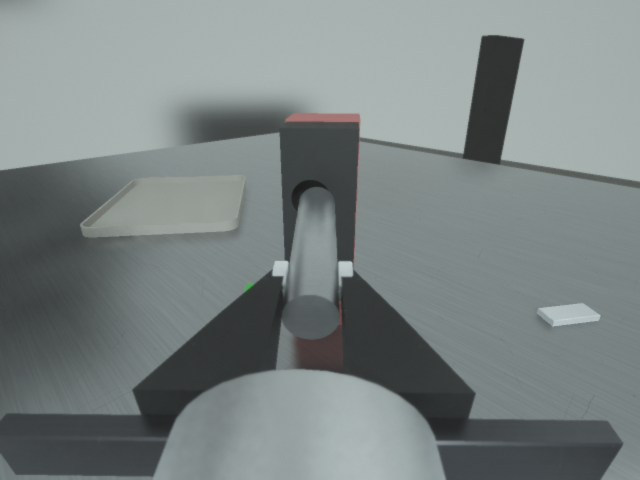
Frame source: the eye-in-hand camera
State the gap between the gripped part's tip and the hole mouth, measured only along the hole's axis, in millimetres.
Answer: 14.9

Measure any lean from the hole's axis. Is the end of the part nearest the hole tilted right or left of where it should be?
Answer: left

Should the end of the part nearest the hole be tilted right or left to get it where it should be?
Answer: right

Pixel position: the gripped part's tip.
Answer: (316, 203)

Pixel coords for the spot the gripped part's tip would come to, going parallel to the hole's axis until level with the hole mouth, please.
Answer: (319, 194)

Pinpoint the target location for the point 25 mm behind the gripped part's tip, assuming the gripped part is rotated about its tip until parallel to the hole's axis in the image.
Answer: (312, 221)

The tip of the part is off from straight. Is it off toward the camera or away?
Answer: toward

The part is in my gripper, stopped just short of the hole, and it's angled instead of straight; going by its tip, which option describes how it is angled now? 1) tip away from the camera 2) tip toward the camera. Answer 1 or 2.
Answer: 2

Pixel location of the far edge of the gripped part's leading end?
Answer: (312, 219)

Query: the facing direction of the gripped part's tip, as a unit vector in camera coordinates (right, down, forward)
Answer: [0.02, -0.50, 0.87]

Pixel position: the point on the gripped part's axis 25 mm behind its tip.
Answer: (315, 226)

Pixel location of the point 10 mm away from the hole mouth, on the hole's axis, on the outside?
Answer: (309, 204)

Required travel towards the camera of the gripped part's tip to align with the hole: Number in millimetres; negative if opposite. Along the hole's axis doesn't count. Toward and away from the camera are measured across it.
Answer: -3.7

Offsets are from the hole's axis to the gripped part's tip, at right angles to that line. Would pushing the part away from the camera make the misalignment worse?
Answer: No

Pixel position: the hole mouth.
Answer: (310, 199)
